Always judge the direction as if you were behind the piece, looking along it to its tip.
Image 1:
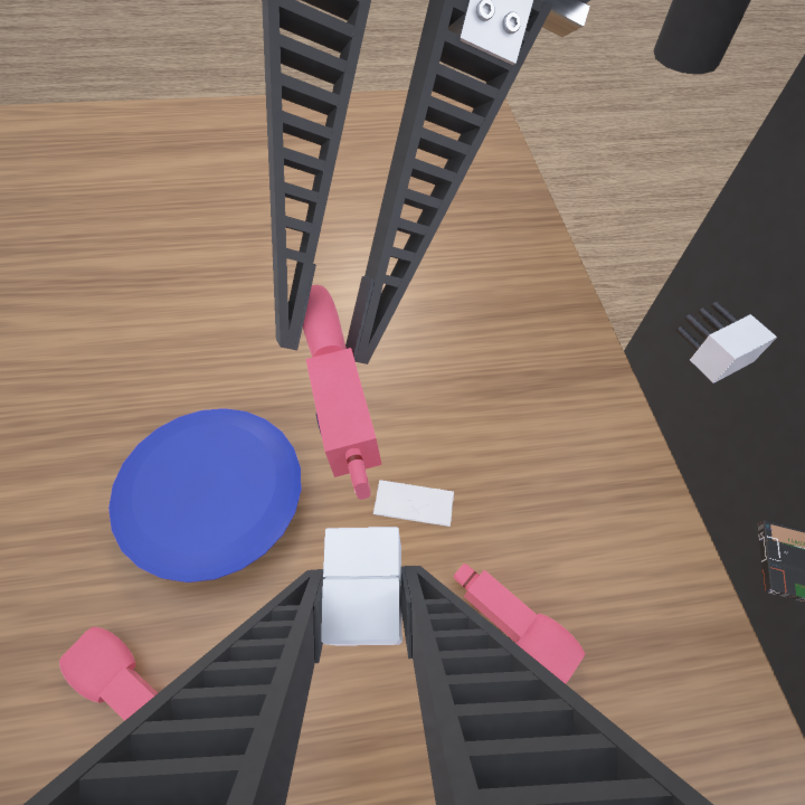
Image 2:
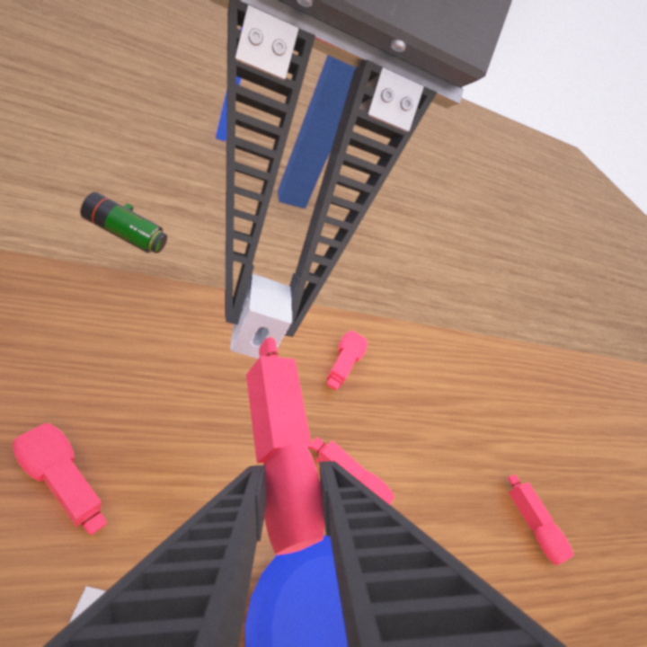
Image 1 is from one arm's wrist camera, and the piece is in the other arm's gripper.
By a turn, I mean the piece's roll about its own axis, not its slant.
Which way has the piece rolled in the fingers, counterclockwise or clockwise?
clockwise
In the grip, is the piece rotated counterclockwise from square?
no
